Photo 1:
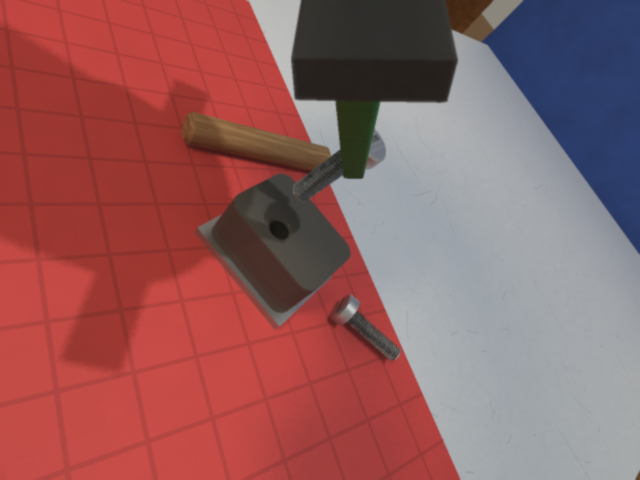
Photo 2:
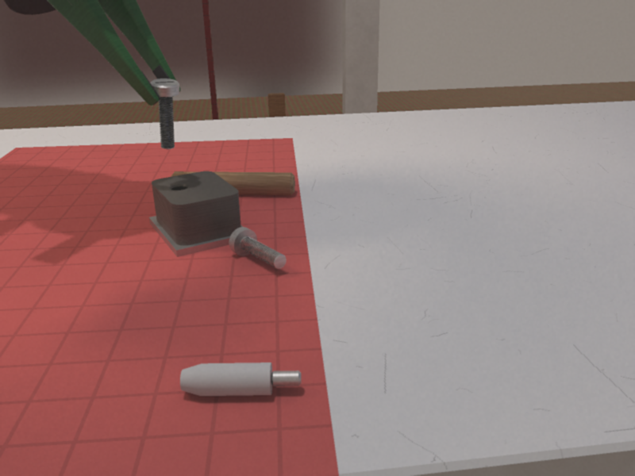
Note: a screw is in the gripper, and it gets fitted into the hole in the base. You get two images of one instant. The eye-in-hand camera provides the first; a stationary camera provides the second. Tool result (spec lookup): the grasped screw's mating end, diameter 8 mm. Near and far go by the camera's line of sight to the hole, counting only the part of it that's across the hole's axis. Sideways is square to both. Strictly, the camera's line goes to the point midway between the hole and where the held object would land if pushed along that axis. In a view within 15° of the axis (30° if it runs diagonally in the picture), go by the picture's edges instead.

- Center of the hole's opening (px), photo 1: (280, 228)
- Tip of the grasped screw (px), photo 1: (300, 192)
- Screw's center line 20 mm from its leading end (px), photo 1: (335, 166)
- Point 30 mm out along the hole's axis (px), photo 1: (319, 188)
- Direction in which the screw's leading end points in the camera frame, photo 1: [-0.65, 0.40, 0.64]
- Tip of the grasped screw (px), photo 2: (167, 146)
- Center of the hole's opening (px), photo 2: (179, 187)
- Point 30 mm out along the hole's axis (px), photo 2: (173, 136)
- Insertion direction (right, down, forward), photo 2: [0.02, 0.91, 0.41]
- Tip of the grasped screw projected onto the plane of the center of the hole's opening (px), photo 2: (172, 186)
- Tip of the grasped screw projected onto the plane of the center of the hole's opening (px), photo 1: (270, 224)

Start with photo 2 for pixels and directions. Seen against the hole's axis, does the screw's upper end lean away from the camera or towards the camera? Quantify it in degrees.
Towards, 7°

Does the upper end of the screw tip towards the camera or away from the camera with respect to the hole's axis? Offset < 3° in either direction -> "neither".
Towards

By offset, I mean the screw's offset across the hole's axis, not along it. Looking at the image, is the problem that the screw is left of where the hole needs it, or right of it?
It's left of it.

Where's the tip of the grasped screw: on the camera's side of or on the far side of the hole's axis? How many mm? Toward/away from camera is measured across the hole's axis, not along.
Far side, 2.9 mm

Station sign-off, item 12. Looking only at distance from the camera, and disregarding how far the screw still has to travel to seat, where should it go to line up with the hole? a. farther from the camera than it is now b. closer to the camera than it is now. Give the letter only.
b
